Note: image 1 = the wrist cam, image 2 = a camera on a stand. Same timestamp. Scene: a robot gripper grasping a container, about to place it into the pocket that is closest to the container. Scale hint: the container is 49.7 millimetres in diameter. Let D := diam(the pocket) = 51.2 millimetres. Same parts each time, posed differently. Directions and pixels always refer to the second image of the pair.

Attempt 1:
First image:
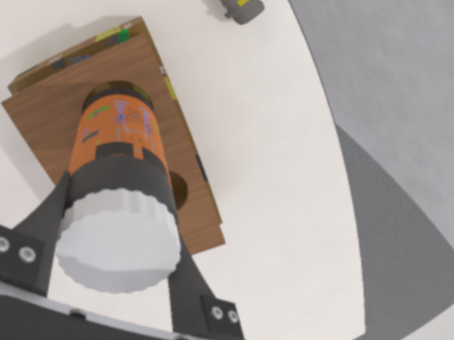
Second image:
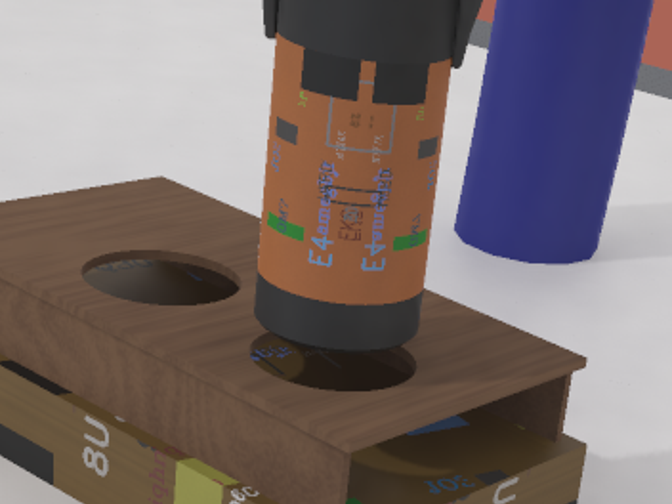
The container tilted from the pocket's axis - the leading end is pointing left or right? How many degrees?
0 deg

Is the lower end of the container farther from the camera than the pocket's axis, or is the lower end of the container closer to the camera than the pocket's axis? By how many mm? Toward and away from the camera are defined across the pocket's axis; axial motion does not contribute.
closer, 0.5 mm

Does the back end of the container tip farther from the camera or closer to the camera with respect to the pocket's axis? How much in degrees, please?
0 deg
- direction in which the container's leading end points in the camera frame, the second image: [-0.17, 0.90, 0.41]

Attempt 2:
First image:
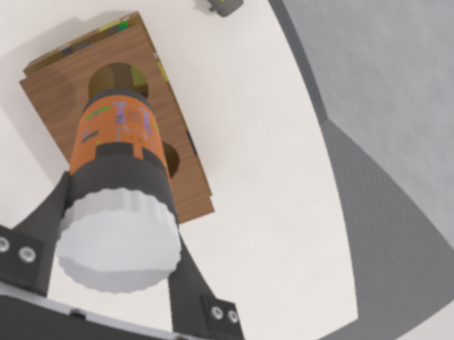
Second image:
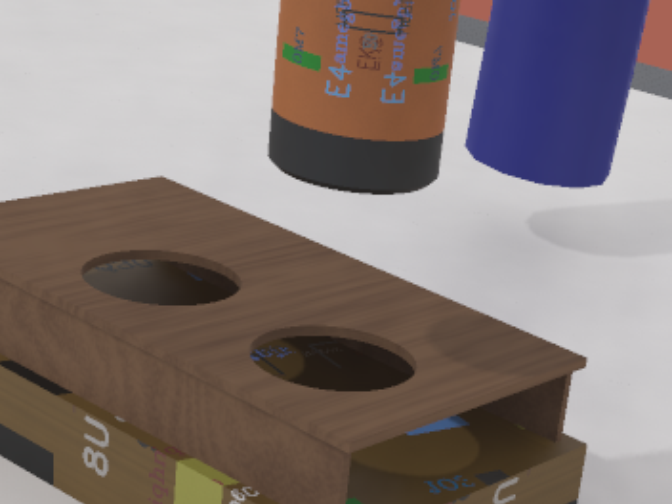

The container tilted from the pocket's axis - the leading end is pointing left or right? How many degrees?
0 deg

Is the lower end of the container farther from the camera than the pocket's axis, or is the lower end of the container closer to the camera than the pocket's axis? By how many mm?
0.0 mm

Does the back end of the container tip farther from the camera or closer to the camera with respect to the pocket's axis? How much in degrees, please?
0 deg
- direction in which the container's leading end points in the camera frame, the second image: [-0.17, 0.90, 0.41]
